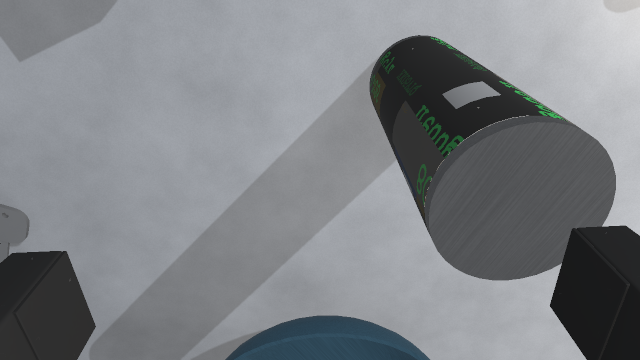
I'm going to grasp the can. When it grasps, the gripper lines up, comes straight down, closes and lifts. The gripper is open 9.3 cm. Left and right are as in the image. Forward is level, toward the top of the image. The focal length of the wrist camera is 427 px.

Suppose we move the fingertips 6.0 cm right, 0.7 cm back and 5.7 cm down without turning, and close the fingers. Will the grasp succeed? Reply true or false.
true
